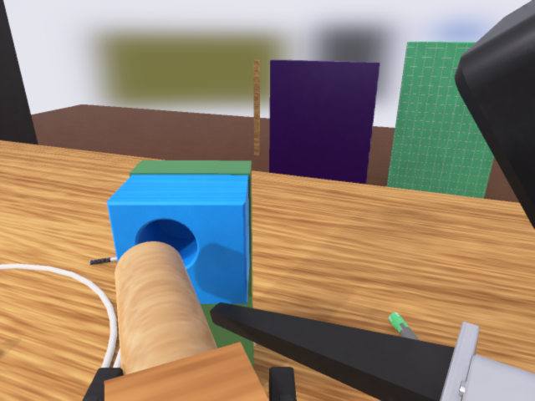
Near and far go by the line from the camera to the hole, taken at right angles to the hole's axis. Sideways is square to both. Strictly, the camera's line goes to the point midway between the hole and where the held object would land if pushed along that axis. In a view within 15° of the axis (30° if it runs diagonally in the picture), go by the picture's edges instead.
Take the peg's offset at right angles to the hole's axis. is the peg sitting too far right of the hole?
no

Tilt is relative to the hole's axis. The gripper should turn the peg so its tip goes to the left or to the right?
So the tip goes to the right.

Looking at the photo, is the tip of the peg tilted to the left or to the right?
To the left.

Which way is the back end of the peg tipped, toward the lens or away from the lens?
Toward the lens

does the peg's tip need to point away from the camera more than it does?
no

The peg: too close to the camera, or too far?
Too close

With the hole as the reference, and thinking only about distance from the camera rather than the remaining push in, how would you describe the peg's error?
Closer to the camera than the target

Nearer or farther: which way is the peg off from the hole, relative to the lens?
Nearer
